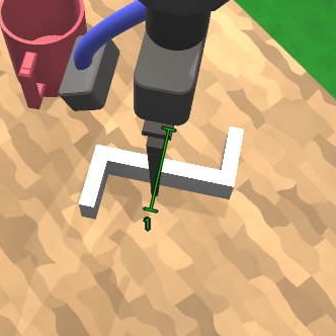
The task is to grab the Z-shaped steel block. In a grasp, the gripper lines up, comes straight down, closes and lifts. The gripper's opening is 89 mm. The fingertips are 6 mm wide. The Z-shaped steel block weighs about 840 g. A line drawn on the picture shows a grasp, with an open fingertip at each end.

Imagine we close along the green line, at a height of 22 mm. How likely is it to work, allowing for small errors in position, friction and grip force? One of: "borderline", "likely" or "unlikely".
likely
